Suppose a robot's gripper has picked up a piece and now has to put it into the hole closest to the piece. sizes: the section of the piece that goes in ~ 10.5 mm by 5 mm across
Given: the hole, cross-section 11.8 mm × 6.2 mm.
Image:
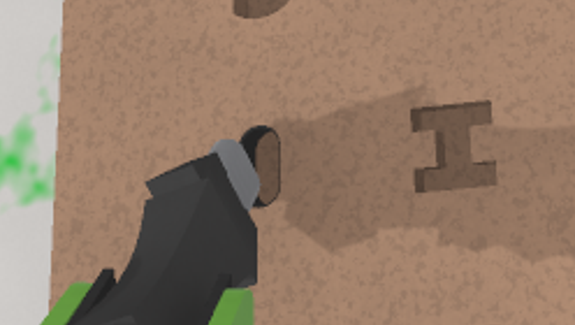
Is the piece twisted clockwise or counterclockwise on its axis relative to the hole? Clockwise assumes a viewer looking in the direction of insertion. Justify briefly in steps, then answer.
Across its tip, its midline runs from [222, 140] to [250, 194]
Matched to the hole, that would run from [229, 138] to [243, 195]
So it's rolled about 13° counterclockwise
Answer: counterclockwise
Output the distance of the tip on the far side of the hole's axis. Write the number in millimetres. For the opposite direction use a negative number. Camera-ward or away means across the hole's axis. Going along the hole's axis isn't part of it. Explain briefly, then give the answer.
Tip at [236, 167], hole at [259, 166]
Gap along the axis ≈ 2.9 mm
Pushed straight in, it lands at [245, 168]
Its miss has a component of 13.5 px farther from the camera
Scale that way ≈ 6.04 px/mm
Offset = 13.5 / 6.04 = 2.2 mm
Answer: +2.2
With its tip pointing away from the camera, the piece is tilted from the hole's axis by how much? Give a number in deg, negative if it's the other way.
+14
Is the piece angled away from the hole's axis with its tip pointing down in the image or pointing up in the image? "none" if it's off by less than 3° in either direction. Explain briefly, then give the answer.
Tip at [236, 167]
30 mm back along its center line: [170, 294]
If it were straight, that would be at [125, 155]
The difference has a component of 135.8 px down in the image
At about 8.67 px/mm, that's 135.8 / 8.67 = 15.7 mm
Its back end leans asin(15.7 / 30) = 32° that way, so its tip points up in the image
Answer: up
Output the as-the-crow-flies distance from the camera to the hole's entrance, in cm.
15.7 cm
